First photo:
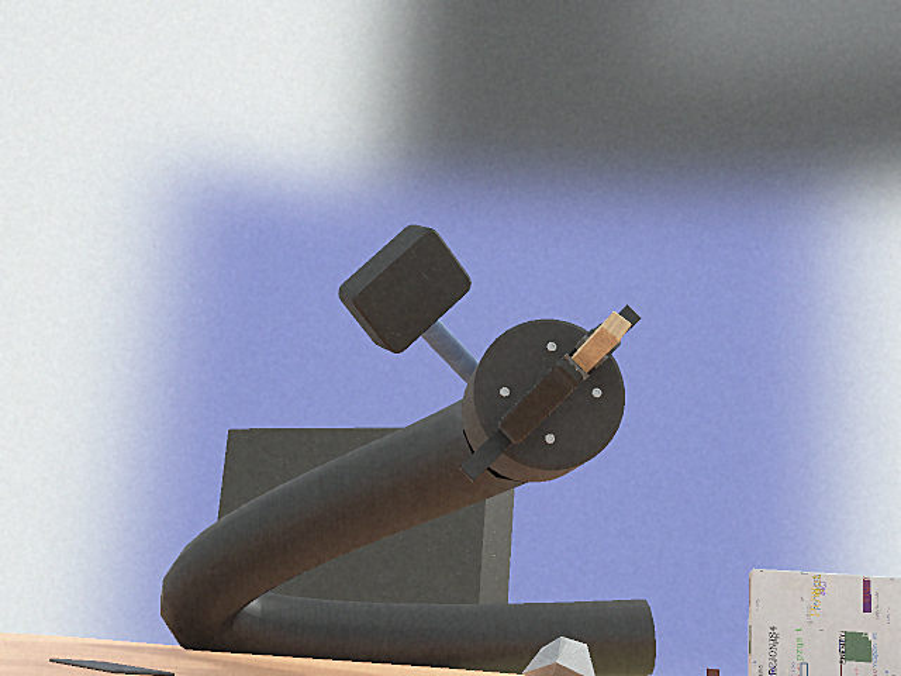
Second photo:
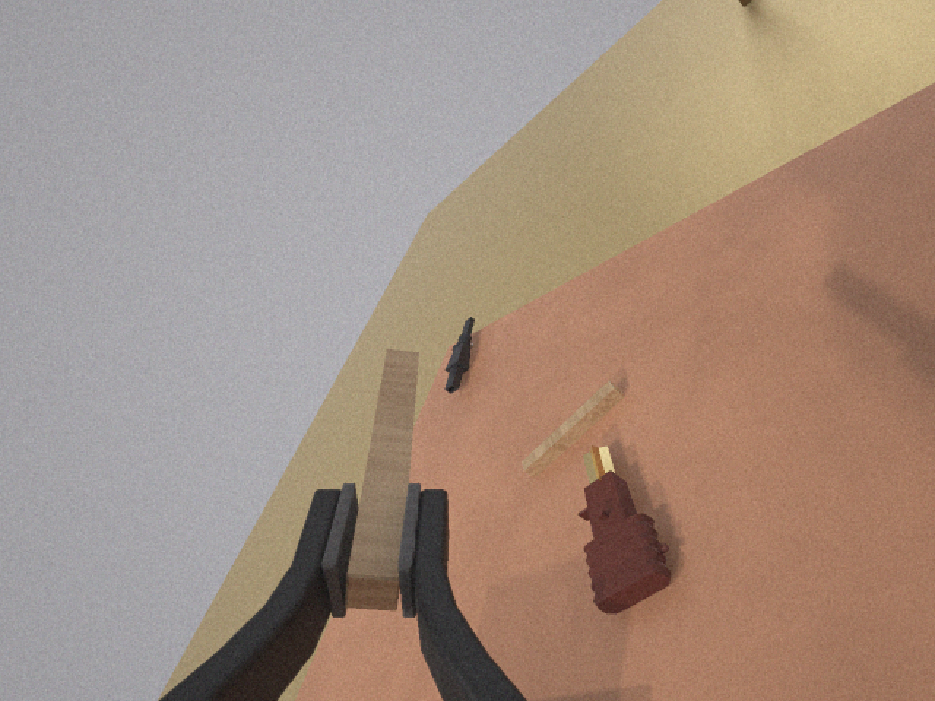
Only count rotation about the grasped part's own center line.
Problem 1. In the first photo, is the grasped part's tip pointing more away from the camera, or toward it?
toward
